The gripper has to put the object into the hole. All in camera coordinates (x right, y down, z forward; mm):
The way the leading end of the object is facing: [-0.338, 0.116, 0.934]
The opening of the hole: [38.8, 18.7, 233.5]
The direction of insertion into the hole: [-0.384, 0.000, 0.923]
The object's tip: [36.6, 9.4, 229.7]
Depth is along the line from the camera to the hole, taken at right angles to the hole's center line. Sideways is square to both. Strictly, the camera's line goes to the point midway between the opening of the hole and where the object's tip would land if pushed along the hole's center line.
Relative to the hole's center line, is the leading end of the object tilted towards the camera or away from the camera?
Away
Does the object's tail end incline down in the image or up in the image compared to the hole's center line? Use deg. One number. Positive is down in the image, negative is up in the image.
-6
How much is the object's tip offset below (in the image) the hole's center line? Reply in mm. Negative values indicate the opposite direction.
-8.8
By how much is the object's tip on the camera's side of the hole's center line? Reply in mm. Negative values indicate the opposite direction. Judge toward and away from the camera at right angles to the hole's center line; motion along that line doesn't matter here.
4.6
